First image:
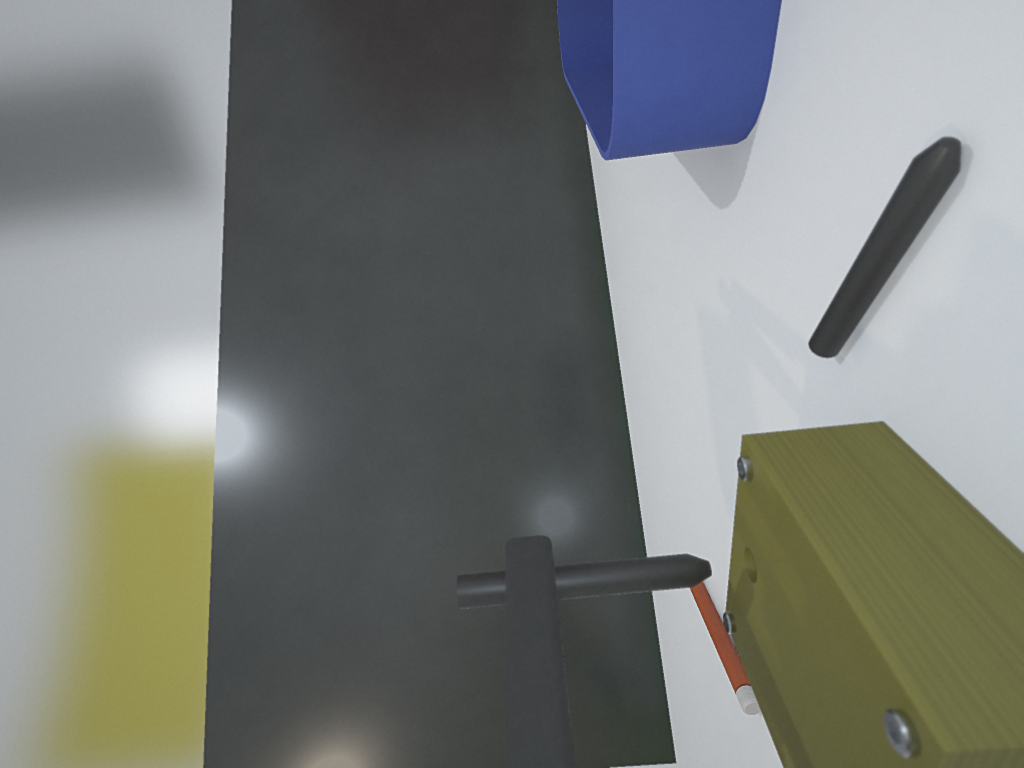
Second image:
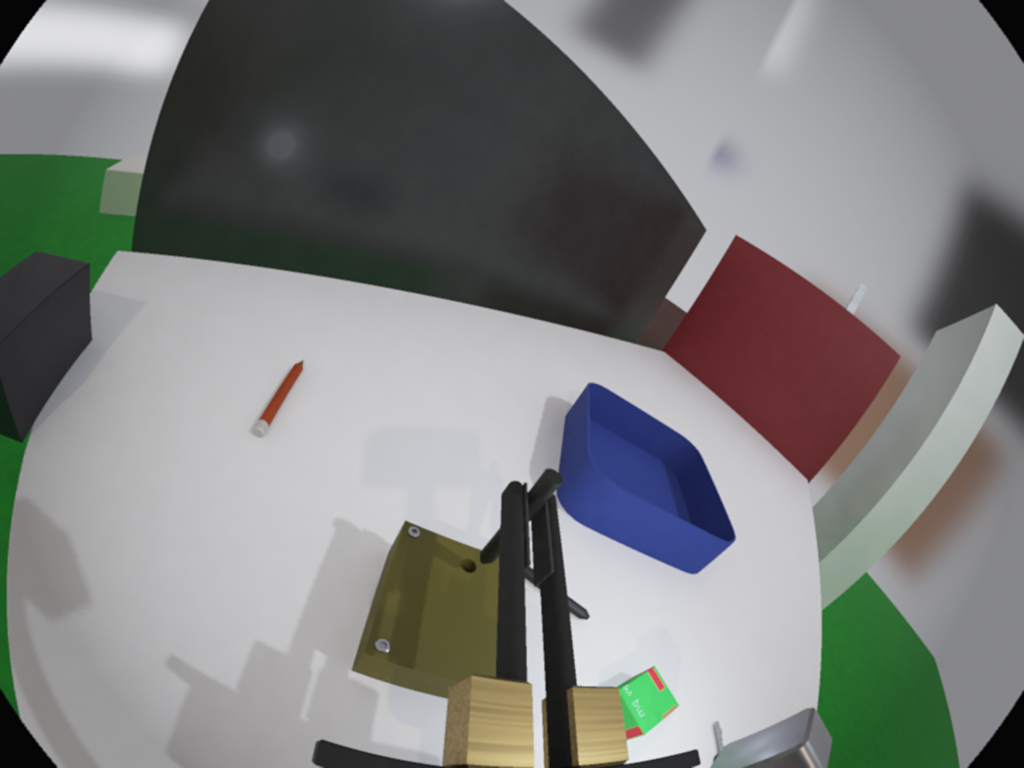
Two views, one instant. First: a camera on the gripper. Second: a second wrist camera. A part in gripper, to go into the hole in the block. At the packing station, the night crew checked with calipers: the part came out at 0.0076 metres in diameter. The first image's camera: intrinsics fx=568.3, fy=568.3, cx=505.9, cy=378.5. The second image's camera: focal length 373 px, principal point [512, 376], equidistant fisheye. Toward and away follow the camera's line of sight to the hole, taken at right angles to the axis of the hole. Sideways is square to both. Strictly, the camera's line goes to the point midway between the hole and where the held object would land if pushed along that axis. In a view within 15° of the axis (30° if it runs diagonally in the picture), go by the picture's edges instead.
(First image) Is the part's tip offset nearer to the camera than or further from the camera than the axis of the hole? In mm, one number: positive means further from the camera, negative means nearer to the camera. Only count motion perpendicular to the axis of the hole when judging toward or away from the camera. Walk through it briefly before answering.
The first image: tip at [709, 568], hole at [750, 564]
The second image: tip at [483, 561], hole at [468, 565]
Let g be the gap along the axis, d the offset away from the first image's camera, and s the offset downward in the first image
s ≈ 0.0 mm
In the first image it looks 8.9 mm out along the axis: 0.96 g + 0.29 d = 8.9
In the second image it looks 3.8 mm across the axis (right is positive): -0.96 d - 0.28 s = 3.8
Solving: g = 10.5 mm, d = -4.0 mm
Answer: -4.0

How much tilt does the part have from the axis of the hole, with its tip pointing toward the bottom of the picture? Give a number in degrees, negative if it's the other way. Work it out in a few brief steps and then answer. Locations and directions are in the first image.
Tip at [709, 568]
50 mm back along its center line: [496, 588]
If it were straight, that would be at [496, 586]
The difference has a component of 2.2 px toward the bottom of the picture
At about 4.48 px/mm, that's 2.2 / 4.48 = 0.5 mm
Its back end leans asin(0.5 / 50) = 1° that way, so its tip points toward the top of the picture
Answer: -1

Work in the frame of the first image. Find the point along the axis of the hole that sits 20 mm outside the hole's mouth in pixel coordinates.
[665, 572]

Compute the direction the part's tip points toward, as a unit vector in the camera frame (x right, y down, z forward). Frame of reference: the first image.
[0.99, -0.11, -0.06]

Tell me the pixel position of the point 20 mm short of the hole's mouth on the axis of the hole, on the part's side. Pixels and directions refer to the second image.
[487, 543]

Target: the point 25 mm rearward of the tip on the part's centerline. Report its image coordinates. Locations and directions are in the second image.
[509, 530]

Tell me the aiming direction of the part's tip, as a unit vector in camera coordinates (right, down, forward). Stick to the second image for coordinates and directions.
[-0.46, 0.79, 0.40]

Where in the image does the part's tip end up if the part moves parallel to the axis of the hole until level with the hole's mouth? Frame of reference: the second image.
[473, 571]

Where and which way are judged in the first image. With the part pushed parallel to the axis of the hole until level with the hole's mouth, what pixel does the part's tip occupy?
[755, 564]
